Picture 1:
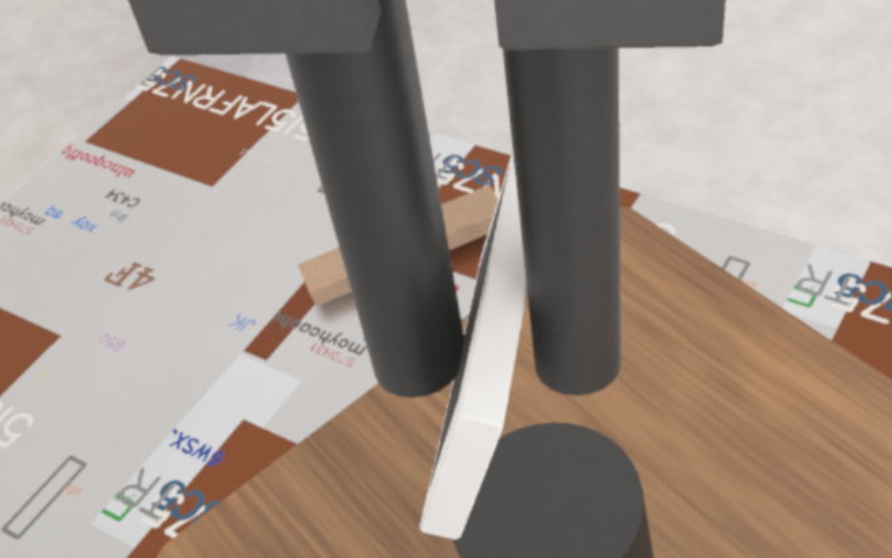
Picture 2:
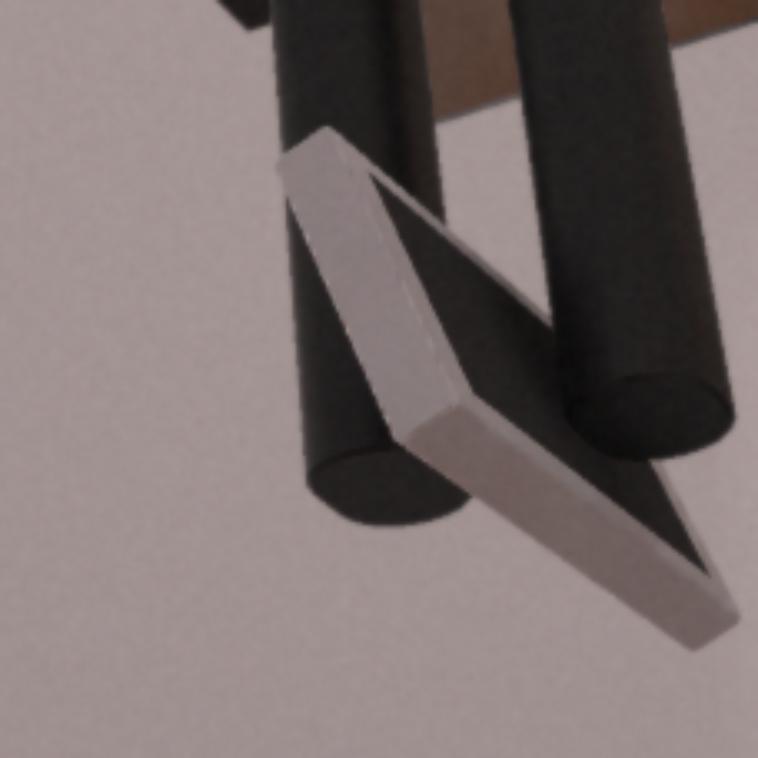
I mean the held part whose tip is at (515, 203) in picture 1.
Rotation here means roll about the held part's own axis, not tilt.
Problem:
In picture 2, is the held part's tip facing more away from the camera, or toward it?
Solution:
toward
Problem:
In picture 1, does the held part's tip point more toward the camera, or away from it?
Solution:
away
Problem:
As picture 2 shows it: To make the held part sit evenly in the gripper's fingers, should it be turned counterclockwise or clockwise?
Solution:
clockwise
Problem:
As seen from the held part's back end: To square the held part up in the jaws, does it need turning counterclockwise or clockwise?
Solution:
counterclockwise
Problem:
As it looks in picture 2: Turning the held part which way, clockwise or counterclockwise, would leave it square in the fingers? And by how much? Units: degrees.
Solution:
18.0° clockwise
